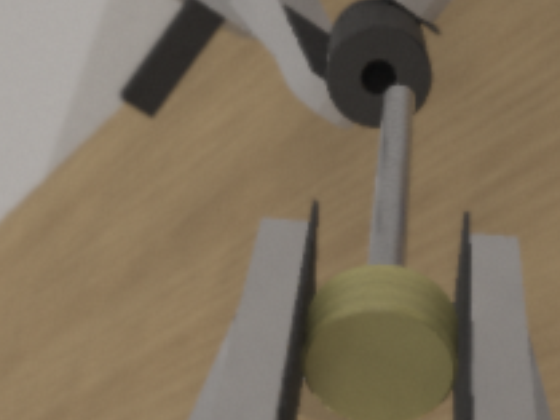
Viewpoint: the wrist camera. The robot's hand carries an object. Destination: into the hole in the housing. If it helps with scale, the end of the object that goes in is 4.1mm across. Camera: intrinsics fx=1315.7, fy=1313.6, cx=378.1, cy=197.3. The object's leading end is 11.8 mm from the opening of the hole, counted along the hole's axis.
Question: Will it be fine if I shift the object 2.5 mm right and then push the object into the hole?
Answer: No. That move goes the wrong way. Swing the object's tail end 4° right and 14° toward the top of the picture, pivoting on its tip. Shift the object 2.5 mm left. Then push it straight in.
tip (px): (399, 99)
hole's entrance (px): (378, 77)
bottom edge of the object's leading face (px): (399, 113)
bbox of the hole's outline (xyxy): [361, 60, 396, 94]
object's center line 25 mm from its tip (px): (391, 204)
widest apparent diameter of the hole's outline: 35 px
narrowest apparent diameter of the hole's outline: 34 px
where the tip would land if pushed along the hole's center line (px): (396, 78)
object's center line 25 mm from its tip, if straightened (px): (405, 153)
